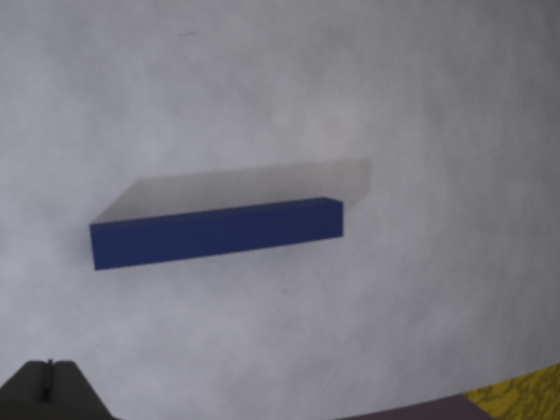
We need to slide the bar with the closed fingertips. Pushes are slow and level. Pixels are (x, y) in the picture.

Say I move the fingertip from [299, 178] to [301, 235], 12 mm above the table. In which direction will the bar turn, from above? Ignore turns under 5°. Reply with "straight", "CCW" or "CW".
CW
